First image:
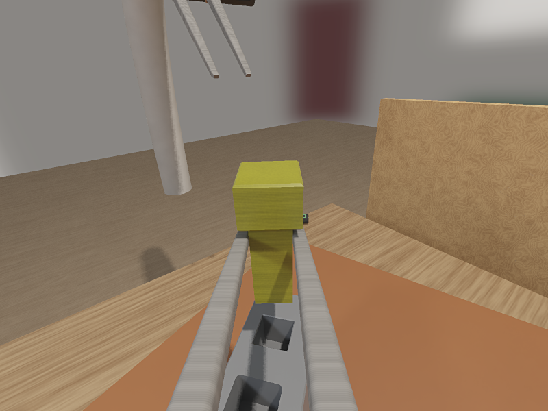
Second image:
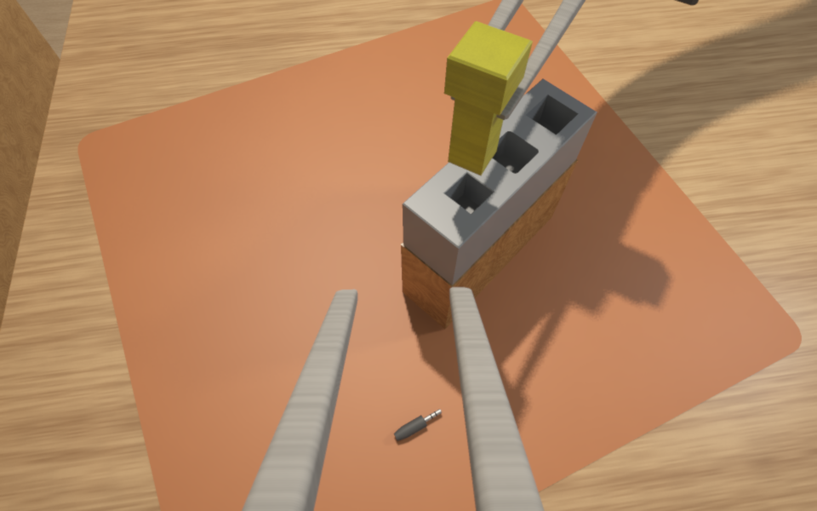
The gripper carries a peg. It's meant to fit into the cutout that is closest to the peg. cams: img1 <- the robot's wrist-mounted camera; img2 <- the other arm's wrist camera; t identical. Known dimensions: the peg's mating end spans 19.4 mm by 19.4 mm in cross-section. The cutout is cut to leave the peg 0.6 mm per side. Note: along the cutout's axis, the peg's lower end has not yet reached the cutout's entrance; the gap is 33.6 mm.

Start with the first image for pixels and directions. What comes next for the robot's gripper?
Swing the peg's tail end 3° farther from the camera, pivoting on its tip. Roll it 14° clockwise, as seen from its tail end. Move the peg 1.5 mm left. Then slide it straight in.
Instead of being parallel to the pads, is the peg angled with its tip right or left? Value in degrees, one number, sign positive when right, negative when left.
0
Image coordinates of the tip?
(274, 289)
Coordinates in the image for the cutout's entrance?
(274, 331)
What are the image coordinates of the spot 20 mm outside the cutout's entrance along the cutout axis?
(272, 307)
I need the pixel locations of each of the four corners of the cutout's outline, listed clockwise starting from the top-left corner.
(262, 314), (294, 320), (287, 350), (252, 343)
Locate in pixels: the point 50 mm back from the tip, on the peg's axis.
(270, 210)
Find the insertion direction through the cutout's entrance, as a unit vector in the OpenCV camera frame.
[0.05, 0.89, 0.45]
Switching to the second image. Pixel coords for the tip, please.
(472, 156)
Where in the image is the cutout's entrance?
(468, 192)
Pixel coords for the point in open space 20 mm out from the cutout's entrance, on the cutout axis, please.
(472, 172)
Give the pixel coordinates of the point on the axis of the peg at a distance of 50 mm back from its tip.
(484, 83)
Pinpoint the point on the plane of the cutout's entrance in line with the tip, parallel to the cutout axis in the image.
(466, 192)
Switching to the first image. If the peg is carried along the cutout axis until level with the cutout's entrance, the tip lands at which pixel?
(276, 330)
